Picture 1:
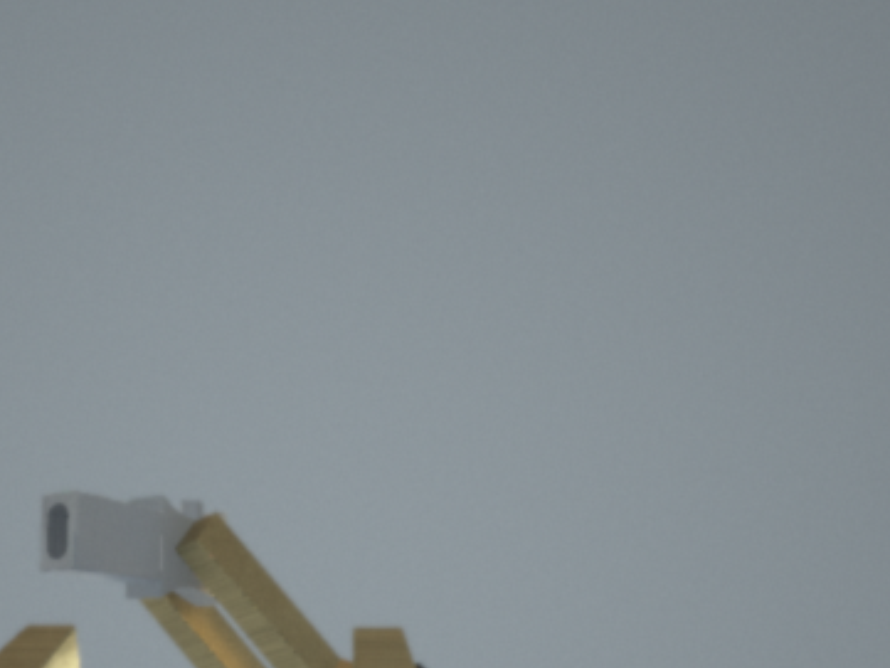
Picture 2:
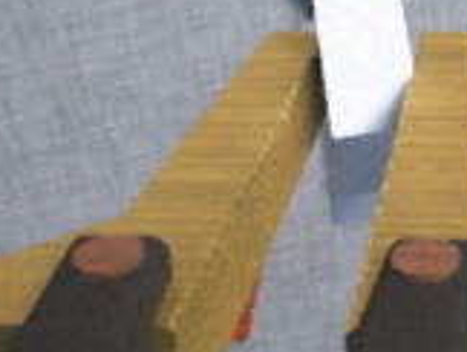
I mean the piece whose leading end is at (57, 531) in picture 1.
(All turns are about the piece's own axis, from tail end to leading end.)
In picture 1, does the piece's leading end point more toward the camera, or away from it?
Toward
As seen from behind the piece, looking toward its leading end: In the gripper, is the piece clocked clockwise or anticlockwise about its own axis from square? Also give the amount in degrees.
Anticlockwise, 12°
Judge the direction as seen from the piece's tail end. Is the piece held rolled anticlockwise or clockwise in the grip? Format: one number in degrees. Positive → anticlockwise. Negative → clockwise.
12
